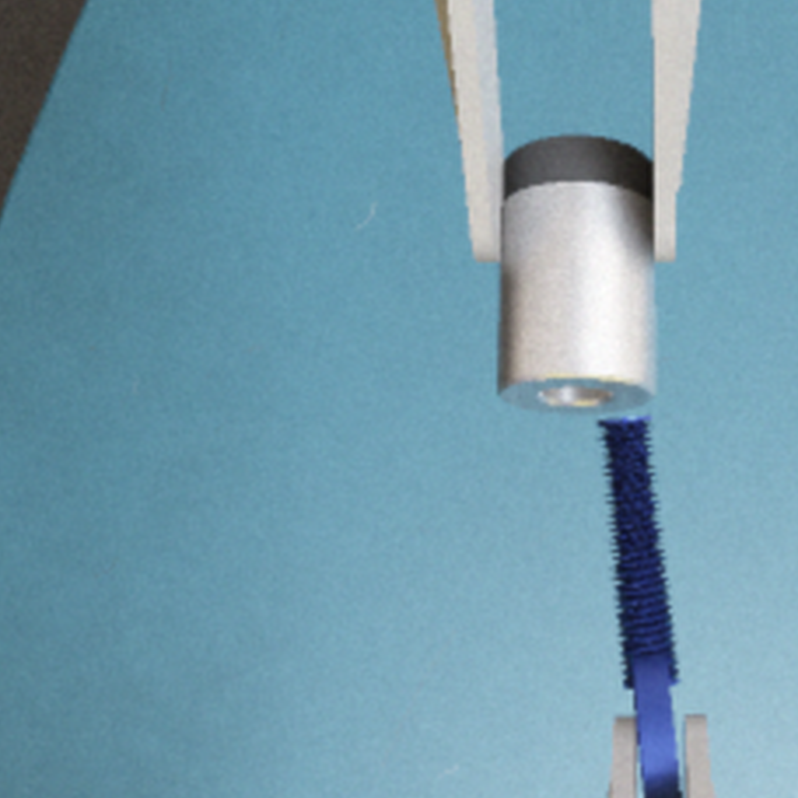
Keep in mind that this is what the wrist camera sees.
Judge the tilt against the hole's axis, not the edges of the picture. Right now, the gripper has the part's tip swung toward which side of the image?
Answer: Left

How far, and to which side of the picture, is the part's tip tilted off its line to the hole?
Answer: 5.6° to the left

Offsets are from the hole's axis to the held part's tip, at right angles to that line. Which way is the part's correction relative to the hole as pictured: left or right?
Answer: Left

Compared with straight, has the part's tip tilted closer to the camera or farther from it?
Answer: Closer to the camera.

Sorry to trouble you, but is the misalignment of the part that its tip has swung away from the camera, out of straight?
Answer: No
